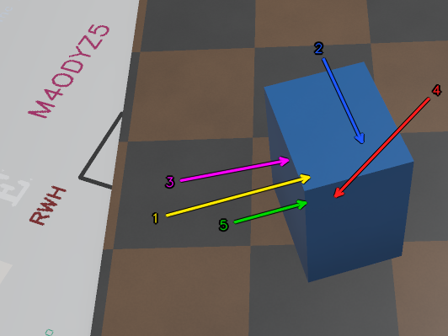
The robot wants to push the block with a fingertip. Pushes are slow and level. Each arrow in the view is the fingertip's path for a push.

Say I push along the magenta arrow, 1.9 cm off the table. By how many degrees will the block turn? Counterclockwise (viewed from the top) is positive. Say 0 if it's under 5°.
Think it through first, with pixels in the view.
The push goes from (181, 180) to (287, 160).
In the view, it goes mostly right.
The center of mass is at (335, 174). Projected to the push's height, it's at (335, 194).
The push's line passes above the center of mass.
Pushing right, above the center of mass, turns it clockwise.
Answer: -20
